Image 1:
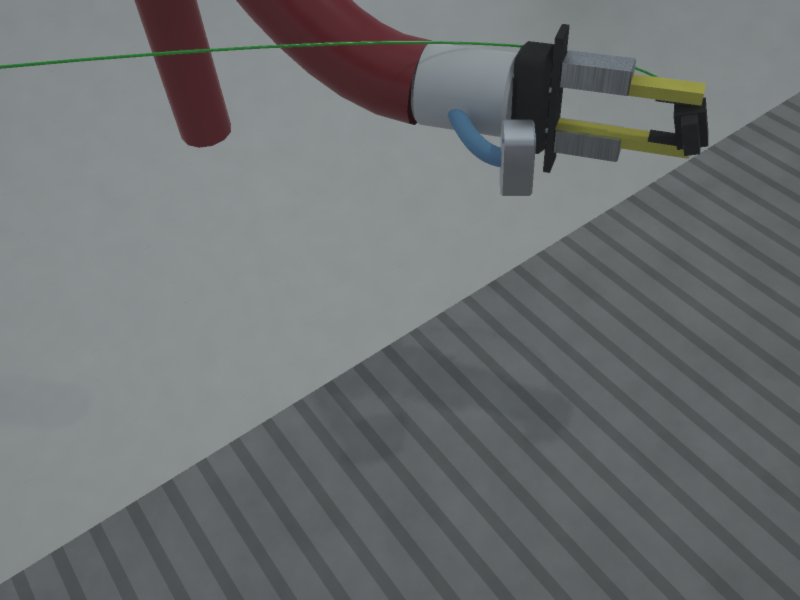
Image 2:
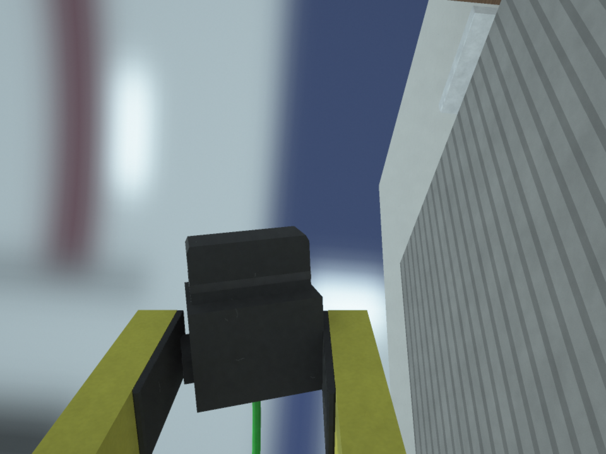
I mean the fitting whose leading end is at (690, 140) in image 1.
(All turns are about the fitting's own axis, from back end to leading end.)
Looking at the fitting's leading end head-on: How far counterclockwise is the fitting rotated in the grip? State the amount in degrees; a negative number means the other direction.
15.4

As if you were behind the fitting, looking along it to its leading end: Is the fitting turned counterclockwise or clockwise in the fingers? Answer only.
Clockwise
